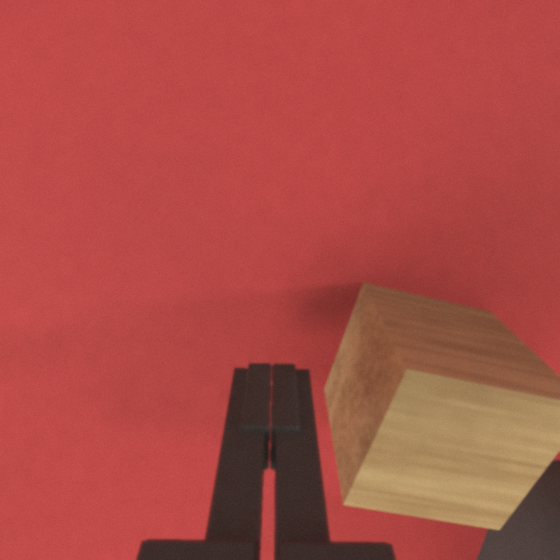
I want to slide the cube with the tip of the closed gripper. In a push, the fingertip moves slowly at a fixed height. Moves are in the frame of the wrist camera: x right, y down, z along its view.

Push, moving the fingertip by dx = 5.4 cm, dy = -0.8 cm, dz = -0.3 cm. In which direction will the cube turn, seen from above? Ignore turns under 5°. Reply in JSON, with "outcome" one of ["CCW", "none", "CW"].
{"outcome": "CW"}

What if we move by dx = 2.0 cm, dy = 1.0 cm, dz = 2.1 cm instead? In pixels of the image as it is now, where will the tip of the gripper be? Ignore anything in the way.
(325, 393)

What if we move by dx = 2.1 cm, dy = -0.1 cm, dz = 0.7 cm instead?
(332, 372)
